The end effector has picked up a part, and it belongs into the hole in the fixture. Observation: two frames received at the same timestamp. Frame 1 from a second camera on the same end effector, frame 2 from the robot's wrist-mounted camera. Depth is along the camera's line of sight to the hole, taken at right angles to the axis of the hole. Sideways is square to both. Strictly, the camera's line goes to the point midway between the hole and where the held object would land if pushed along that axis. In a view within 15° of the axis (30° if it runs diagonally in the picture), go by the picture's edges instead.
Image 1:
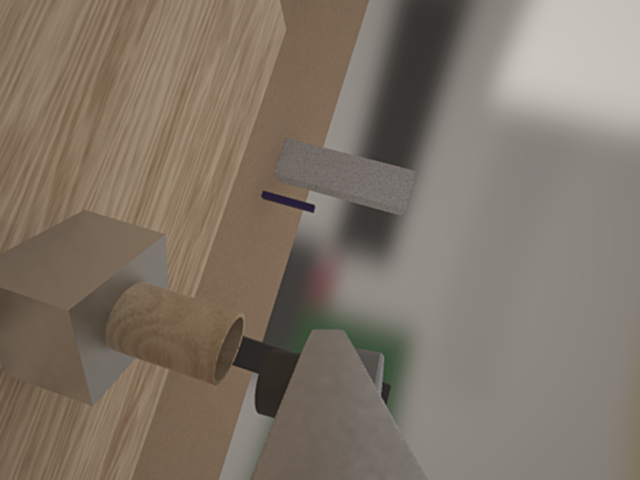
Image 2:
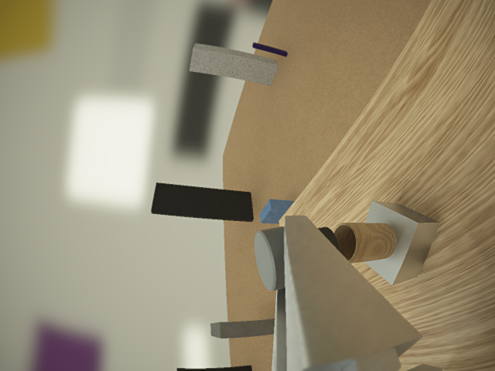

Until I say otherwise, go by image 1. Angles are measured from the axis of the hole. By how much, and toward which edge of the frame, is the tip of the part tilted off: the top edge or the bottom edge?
6° toward the bottom edge

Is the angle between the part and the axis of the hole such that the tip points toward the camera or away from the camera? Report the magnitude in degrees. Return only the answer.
11° away

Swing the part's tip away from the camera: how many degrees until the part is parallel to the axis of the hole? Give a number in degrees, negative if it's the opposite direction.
-11

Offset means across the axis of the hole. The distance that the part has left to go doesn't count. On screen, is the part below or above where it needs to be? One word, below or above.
below

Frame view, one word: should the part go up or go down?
up

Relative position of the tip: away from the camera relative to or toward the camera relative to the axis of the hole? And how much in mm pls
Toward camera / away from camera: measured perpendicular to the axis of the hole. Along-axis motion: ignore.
1.9 mm toward

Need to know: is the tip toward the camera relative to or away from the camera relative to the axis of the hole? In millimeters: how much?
1.9 mm toward
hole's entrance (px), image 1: [230, 348]
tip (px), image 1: [267, 380]
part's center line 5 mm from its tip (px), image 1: [279, 383]
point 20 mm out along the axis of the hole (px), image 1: [276, 363]
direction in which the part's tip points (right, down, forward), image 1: [-0.96, -0.10, 0.25]
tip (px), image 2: [327, 245]
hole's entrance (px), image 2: [343, 243]
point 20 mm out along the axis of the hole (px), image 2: [319, 244]
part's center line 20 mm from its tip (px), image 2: [299, 253]
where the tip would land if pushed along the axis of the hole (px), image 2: [350, 244]
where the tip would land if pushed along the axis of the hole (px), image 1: [222, 365]

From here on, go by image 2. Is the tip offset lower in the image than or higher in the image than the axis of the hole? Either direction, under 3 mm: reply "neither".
neither

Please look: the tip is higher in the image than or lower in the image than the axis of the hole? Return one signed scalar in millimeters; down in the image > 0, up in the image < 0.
+0.9
